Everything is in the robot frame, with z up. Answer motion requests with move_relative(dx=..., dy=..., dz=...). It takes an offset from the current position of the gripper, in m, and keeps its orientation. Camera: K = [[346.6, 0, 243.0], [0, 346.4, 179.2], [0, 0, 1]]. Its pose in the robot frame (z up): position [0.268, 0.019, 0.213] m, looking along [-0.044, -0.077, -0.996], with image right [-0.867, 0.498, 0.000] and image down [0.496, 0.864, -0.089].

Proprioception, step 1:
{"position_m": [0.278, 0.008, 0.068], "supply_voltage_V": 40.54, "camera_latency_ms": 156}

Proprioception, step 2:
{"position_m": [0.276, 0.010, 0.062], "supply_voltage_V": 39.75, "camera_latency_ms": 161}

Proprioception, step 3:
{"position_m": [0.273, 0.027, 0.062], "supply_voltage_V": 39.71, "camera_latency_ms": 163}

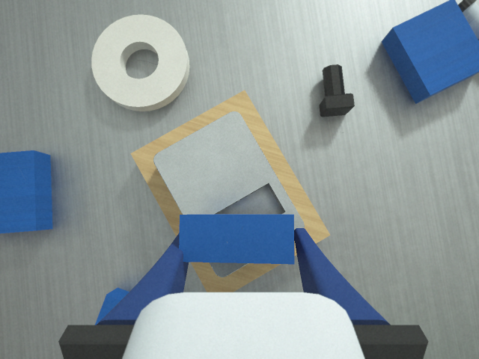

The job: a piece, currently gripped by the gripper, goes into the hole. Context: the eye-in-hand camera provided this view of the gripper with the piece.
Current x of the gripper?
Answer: 0.273
